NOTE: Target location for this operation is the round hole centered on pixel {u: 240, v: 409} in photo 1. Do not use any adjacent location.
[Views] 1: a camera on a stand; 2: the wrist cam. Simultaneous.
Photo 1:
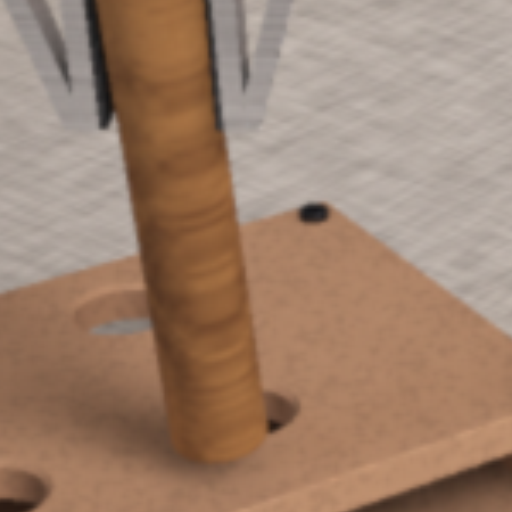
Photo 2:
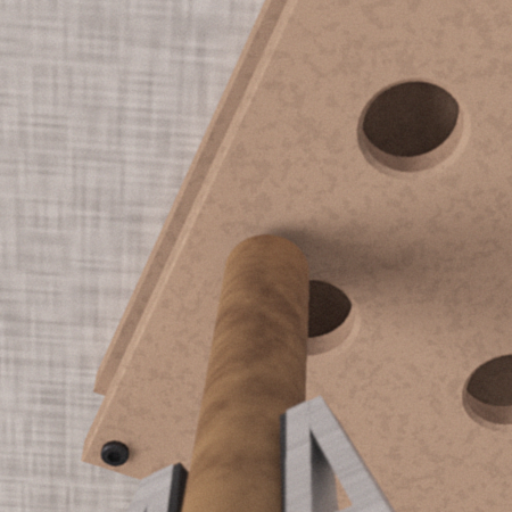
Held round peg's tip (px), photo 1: (219, 433)
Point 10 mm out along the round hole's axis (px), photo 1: (235, 357)
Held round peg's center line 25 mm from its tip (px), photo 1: (199, 306)
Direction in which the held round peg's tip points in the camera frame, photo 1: [-0.02, 0.81, 0.59]
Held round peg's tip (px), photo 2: (266, 273)
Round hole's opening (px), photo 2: (308, 321)
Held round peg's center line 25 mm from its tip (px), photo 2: (260, 340)
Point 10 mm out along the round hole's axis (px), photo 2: (310, 353)
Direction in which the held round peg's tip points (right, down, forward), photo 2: [0.06, -0.40, 0.91]
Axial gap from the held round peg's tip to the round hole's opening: 5.2 mm
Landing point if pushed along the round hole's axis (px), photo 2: (266, 257)
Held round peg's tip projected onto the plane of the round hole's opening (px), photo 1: (222, 460)
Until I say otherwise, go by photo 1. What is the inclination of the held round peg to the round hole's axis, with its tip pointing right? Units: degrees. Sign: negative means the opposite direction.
3
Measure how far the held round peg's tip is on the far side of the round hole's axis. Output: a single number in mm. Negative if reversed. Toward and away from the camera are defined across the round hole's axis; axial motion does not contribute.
-15.8
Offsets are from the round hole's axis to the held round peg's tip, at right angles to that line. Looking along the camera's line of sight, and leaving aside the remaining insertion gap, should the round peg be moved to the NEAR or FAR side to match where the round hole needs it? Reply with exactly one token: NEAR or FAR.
FAR
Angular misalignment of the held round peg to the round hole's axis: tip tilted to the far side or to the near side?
Far side
